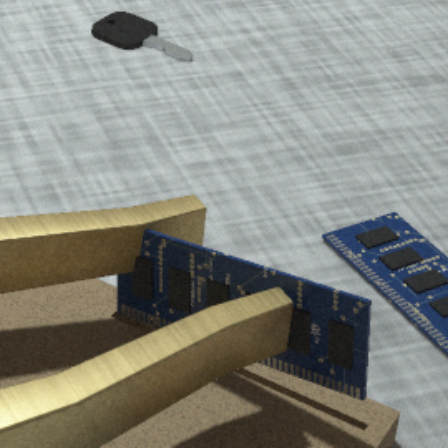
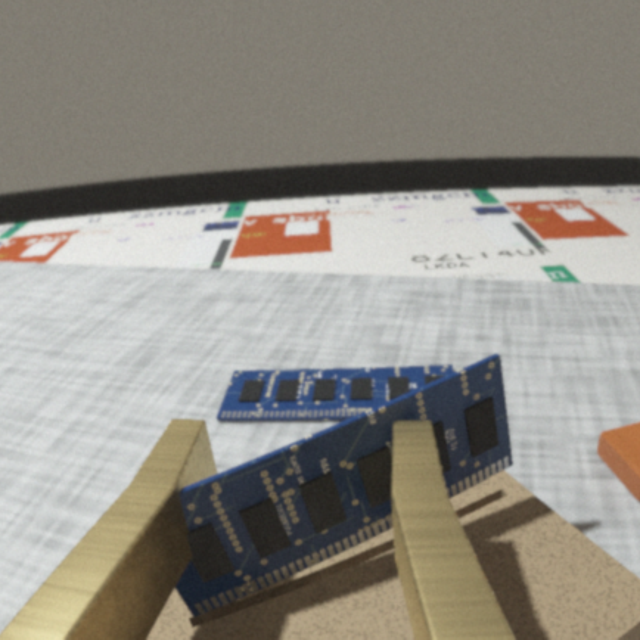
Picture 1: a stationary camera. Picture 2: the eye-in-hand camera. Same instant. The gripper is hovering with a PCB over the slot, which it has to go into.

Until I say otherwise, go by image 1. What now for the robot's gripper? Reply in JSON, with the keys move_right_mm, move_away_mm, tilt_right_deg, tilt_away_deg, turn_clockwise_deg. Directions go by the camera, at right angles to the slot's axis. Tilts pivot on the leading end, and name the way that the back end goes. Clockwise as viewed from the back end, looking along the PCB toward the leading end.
{"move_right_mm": 0.2, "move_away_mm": 0.7, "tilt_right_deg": 5, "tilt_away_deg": -7, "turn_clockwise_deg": -3}

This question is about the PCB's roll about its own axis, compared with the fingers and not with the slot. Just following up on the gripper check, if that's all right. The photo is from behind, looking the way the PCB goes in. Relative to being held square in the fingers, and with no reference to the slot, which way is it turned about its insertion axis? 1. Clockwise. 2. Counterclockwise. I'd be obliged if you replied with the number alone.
2

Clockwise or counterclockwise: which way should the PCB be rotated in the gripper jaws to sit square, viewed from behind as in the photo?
Clockwise
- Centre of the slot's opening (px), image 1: (234, 368)
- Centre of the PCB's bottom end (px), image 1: (235, 353)
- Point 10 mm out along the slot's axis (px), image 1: (237, 343)
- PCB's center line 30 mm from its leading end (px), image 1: (236, 270)
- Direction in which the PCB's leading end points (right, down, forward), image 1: [0.03, 0.93, 0.37]
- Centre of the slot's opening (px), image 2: (361, 557)
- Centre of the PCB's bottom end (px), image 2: (361, 541)
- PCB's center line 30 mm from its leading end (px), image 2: (330, 445)
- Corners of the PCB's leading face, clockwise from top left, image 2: (200, 610), (503, 466), (506, 469), (202, 614)
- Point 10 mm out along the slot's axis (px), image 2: (358, 529)
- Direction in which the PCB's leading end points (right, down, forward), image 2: [0.15, 0.91, 0.39]
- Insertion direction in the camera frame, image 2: [0.00, 0.92, 0.39]
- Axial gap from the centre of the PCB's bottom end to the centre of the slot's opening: 7 mm
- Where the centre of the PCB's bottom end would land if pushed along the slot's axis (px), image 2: (363, 559)
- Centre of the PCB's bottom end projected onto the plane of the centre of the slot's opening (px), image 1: (233, 369)

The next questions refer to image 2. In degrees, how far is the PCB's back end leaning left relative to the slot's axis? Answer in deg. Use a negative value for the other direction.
8.8

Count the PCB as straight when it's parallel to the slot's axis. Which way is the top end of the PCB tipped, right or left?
It's tipped left.
